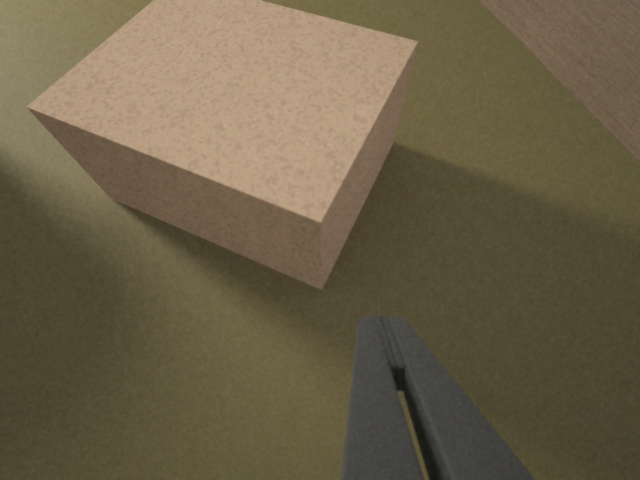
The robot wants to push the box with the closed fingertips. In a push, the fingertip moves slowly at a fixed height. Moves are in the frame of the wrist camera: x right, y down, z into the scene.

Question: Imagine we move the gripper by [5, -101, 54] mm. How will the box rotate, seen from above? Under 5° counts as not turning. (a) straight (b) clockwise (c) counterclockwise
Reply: c

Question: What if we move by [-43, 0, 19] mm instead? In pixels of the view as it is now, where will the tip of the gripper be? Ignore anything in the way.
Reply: [253, 312]

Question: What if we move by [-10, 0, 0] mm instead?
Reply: [346, 325]

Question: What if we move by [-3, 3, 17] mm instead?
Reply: [364, 321]

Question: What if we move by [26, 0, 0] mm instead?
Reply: [463, 325]

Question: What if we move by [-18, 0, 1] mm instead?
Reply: [321, 324]

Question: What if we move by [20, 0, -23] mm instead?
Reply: [475, 347]

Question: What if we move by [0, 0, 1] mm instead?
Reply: [379, 324]
